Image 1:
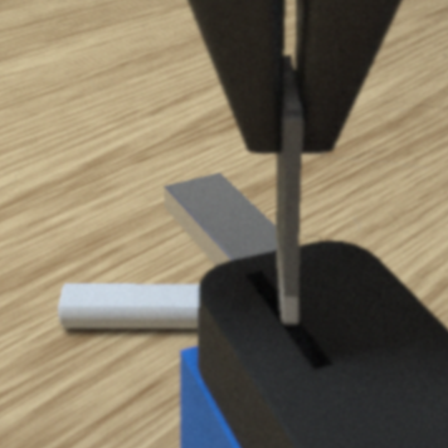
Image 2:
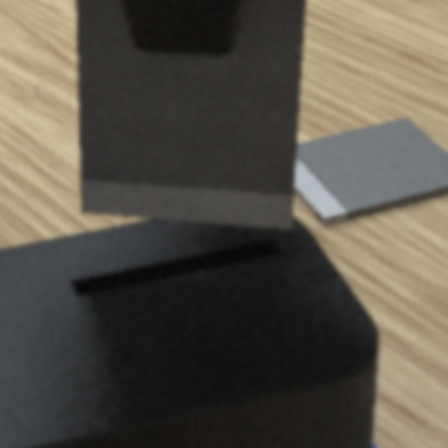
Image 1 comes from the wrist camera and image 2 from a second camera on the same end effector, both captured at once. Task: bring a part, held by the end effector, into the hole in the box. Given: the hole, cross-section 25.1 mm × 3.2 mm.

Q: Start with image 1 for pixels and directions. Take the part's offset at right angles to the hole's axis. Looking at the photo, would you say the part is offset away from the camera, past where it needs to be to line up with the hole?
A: Yes
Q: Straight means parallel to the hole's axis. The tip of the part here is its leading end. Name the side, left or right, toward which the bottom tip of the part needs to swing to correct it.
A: left
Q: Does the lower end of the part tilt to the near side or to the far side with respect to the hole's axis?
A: Near side
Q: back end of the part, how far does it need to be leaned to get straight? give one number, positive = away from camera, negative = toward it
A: -2°
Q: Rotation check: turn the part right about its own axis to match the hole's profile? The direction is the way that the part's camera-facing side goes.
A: Yes
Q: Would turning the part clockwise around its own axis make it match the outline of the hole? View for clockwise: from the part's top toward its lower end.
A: No
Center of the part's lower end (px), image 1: (285, 276)
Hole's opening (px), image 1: (286, 316)
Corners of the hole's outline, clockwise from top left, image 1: (244, 274), (261, 270), (333, 365), (314, 370)
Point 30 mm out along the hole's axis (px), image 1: (296, 147)
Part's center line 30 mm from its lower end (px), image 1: (289, 97)
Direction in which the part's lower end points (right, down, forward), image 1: [0.02, 0.91, 0.42]
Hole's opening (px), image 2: (177, 267)
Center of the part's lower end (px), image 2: (185, 217)
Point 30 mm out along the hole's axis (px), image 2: (171, 39)
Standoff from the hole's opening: 6.9 mm
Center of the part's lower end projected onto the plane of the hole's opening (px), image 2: (186, 265)
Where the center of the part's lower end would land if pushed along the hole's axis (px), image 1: (283, 312)
